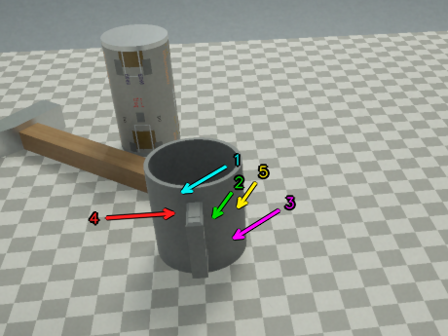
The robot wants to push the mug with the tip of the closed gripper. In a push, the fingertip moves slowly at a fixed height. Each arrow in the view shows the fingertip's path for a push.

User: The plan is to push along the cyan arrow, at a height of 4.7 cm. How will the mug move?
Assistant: It slides, and turns counterclockwise by about 25° (seen from above).
